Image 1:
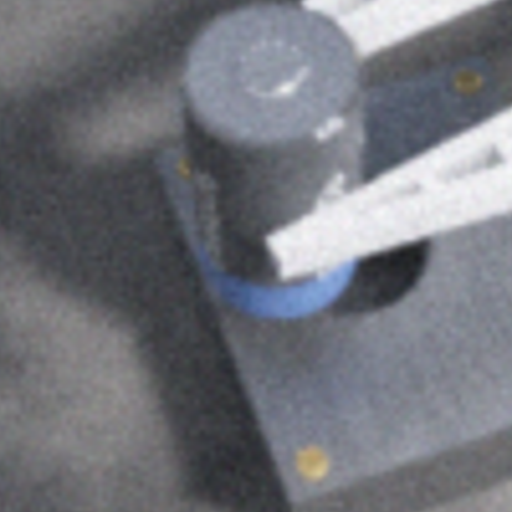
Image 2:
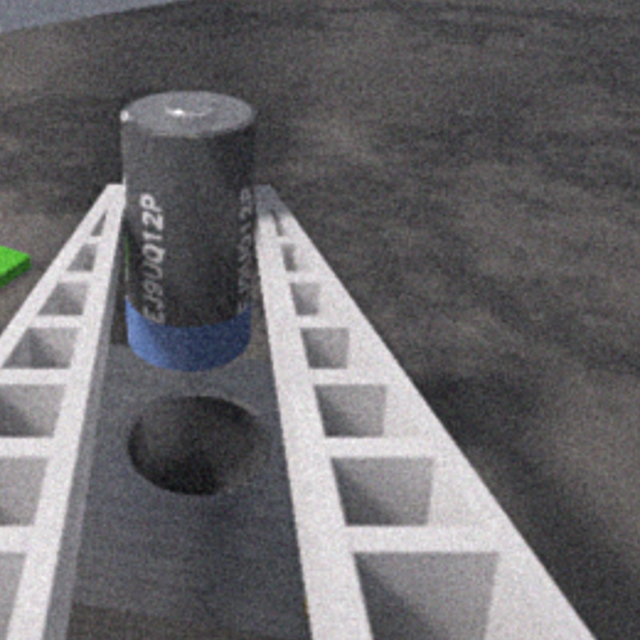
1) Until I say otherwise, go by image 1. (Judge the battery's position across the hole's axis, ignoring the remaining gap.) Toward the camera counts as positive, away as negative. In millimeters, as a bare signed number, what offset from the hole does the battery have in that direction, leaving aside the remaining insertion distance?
9.5

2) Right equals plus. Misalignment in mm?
-12.4 mm

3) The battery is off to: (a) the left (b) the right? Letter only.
a

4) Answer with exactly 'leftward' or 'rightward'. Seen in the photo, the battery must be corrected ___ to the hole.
rightward
